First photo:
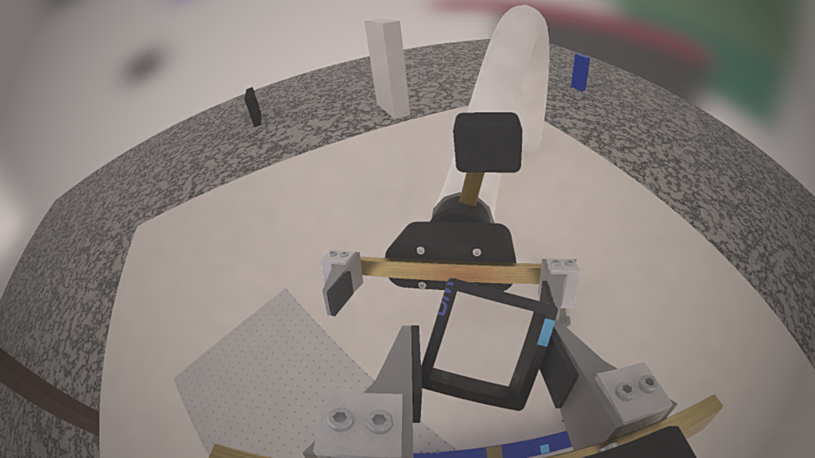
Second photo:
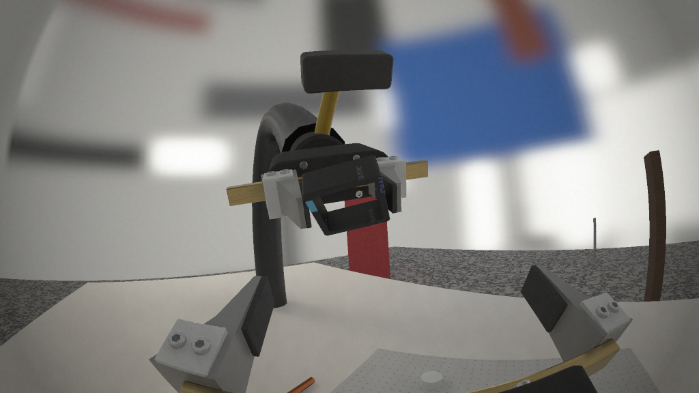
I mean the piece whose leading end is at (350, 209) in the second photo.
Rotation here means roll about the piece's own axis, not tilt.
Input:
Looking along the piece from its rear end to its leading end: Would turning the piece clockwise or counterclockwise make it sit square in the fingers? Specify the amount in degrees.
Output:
Counterclockwise, 17 degrees

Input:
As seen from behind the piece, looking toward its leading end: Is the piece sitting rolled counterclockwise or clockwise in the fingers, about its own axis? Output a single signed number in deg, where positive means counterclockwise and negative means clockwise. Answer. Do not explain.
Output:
-17

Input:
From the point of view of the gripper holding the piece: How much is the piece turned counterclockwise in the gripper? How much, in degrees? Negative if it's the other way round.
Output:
-17
